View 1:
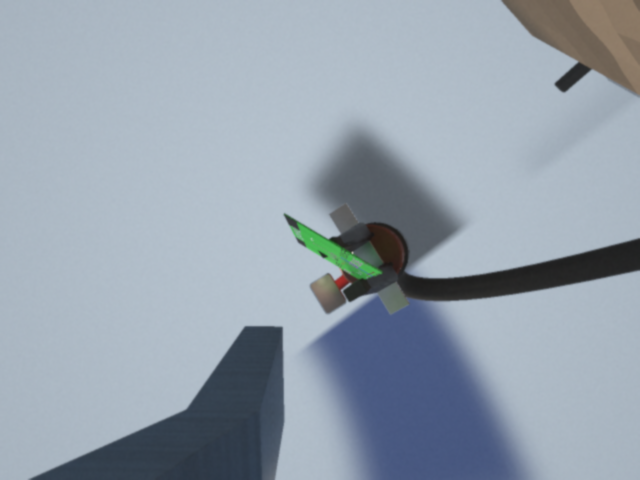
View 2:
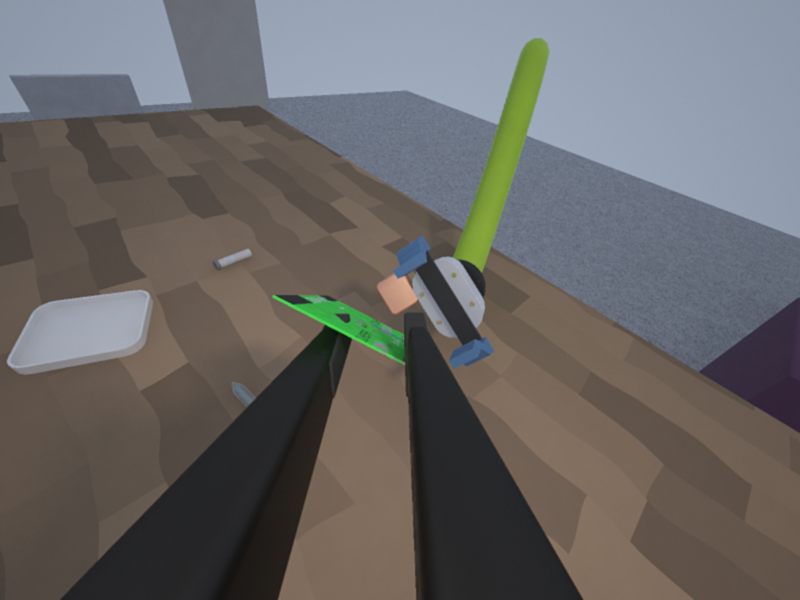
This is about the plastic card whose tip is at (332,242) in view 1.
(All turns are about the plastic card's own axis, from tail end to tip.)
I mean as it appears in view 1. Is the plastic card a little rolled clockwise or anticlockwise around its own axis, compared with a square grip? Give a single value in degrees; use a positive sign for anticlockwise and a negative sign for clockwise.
28
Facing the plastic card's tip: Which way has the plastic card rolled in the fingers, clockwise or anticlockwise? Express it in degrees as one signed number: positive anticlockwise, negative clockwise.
28
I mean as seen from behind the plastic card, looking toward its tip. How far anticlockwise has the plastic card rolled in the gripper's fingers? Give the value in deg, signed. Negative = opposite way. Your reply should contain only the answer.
-28
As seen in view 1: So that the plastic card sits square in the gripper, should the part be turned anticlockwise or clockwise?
clockwise
